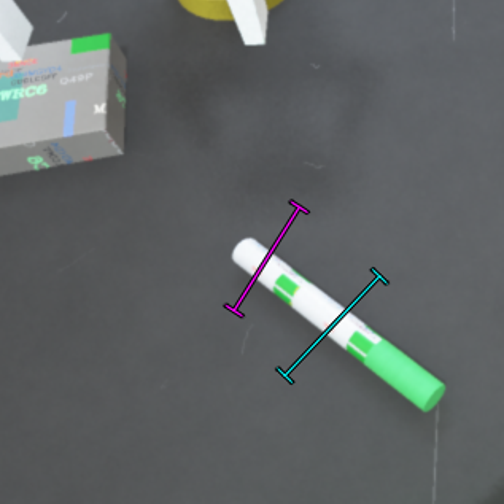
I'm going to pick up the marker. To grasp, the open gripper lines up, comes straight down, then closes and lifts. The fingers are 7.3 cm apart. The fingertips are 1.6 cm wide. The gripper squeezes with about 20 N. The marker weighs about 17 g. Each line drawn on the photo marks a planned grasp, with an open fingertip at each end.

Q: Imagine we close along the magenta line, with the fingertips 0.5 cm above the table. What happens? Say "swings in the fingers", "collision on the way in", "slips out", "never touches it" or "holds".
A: holds
